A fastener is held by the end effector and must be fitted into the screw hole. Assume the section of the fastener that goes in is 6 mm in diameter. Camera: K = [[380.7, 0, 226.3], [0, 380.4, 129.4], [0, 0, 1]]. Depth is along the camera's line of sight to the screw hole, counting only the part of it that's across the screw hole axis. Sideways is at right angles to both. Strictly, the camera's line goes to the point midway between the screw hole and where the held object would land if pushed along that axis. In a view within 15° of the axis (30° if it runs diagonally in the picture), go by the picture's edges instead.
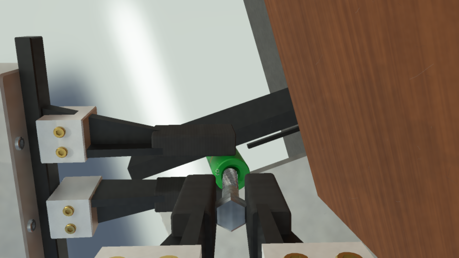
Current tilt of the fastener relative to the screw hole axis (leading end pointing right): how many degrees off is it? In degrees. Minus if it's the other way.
6
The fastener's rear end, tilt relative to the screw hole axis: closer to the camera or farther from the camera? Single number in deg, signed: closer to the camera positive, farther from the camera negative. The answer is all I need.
11
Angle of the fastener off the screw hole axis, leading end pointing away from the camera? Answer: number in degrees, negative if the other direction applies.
11
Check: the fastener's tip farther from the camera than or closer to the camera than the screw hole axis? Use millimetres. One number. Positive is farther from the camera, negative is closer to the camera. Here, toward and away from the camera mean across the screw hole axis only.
-1
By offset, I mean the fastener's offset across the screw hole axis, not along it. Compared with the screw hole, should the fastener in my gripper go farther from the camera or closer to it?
It should go farther from the camera.
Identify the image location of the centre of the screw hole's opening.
[232, 175]
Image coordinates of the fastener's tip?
[230, 174]
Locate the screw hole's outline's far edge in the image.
[236, 182]
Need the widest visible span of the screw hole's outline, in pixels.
17
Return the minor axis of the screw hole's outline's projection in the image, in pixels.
16
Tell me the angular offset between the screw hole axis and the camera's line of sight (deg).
25
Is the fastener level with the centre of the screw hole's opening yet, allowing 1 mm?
yes
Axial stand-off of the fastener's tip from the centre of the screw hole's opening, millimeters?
1 mm
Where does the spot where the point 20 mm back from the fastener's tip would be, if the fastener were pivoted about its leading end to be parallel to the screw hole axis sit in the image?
[240, 196]
